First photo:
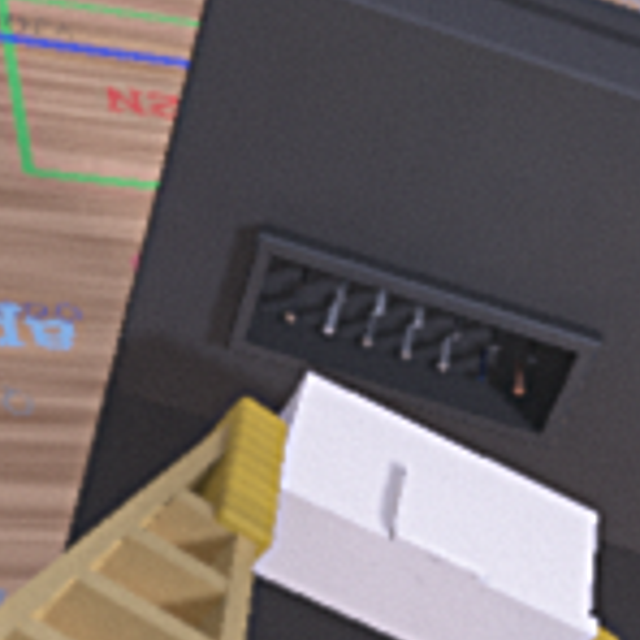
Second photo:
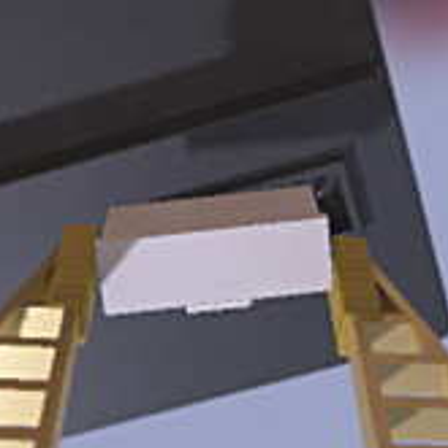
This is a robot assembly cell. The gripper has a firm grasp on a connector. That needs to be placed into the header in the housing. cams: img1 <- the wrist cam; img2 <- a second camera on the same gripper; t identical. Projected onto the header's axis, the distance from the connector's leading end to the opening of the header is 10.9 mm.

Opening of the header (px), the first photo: [410, 347]
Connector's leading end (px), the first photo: [430, 476]
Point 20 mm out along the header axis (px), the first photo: [388, 469]
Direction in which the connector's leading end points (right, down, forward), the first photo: [0.14, -0.62, 0.78]
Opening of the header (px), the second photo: [253, 226]
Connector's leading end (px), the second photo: [213, 227]
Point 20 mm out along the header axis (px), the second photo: [259, 280]
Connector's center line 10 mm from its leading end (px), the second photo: [214, 250]
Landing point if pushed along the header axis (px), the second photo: [213, 201]
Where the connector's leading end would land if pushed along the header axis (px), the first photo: [439, 410]

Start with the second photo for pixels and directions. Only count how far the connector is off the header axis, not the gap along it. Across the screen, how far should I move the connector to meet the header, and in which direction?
6.7 mm to the right

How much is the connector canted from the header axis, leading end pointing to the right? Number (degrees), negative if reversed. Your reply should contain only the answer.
0

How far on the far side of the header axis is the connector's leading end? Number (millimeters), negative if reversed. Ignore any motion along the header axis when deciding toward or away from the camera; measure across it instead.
-5.3

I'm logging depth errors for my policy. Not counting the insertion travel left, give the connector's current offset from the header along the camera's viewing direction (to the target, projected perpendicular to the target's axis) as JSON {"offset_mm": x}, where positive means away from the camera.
{"offset_mm": -5.3}

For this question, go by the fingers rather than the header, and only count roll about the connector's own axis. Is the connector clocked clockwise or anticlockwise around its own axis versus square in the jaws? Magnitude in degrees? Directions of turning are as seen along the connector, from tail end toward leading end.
10 degrees anticlockwise

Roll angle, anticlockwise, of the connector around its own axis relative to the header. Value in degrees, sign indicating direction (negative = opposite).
-10

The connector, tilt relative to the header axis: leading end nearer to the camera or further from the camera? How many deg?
4 degrees further

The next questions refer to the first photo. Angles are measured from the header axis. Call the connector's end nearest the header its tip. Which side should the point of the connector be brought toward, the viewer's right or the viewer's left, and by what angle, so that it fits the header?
The viewer's left, 2°

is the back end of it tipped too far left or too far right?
left

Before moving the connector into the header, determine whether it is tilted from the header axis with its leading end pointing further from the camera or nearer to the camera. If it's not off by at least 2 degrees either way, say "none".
Nearer

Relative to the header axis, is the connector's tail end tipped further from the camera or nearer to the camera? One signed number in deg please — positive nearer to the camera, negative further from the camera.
-4
